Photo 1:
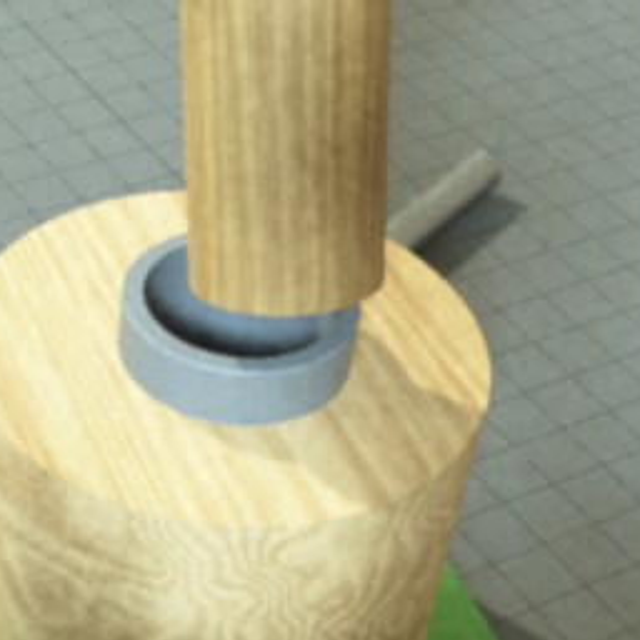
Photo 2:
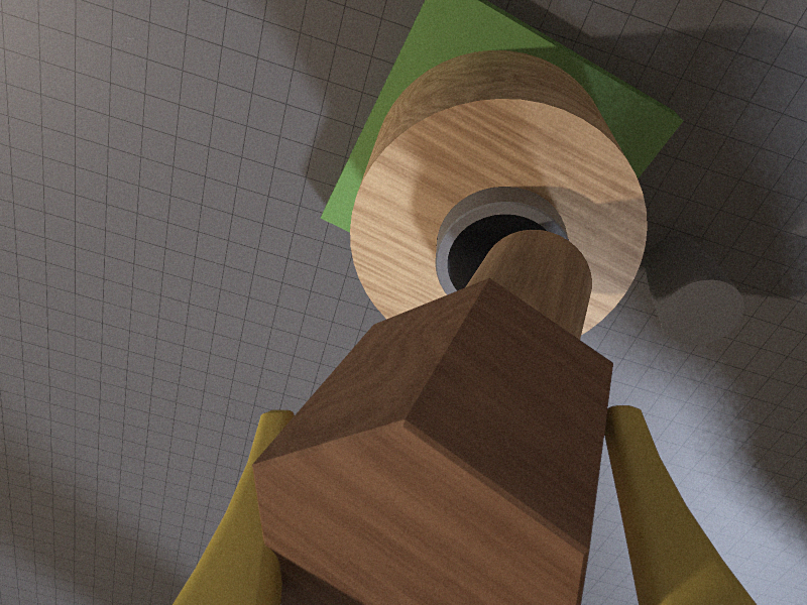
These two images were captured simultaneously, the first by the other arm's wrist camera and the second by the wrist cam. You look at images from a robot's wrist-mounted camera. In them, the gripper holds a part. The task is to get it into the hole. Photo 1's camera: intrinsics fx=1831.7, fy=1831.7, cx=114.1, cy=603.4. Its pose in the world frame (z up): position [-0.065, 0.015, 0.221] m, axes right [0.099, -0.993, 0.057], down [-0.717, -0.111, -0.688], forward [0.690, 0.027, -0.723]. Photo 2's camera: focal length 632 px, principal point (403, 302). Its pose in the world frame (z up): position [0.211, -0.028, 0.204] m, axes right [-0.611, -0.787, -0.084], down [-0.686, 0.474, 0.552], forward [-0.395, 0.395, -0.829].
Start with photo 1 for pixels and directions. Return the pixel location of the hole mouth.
(241, 296)
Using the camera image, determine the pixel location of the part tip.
(286, 279)
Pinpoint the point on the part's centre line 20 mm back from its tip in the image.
(285, 130)
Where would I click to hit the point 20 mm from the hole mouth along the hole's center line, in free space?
(257, 171)
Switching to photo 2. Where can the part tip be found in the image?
(535, 282)
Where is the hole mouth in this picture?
(502, 264)
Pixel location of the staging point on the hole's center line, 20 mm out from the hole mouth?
(507, 310)
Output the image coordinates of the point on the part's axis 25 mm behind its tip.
(514, 329)
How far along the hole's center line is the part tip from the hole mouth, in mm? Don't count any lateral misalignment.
7 mm
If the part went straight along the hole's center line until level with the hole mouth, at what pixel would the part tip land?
(532, 267)
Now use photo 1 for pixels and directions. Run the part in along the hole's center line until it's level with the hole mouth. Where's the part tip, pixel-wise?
(279, 321)
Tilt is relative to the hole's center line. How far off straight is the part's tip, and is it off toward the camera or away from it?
14.8°, toward the camera
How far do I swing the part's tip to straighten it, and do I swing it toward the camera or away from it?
14.8°, away from the camera
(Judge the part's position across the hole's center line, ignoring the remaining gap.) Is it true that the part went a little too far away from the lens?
No
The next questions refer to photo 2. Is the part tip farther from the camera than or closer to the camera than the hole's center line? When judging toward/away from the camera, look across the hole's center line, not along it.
farther
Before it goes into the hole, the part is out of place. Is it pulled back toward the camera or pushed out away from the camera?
Pushed out
